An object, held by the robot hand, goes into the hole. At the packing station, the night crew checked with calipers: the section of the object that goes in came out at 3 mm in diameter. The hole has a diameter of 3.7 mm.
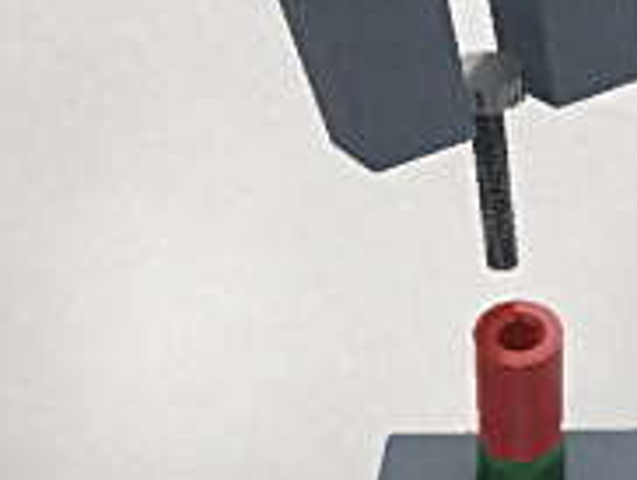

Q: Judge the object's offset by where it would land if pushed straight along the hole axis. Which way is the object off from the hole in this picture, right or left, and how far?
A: Left, 1.2 mm
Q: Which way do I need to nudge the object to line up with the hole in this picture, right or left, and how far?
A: Right, 1.2 mm
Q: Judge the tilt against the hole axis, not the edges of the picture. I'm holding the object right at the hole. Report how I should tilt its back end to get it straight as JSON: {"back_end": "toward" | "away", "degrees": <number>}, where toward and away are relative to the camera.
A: {"back_end": "toward", "degrees": 9}
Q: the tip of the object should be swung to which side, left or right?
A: left
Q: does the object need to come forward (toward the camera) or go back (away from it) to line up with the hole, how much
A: forward, 6.5 mm
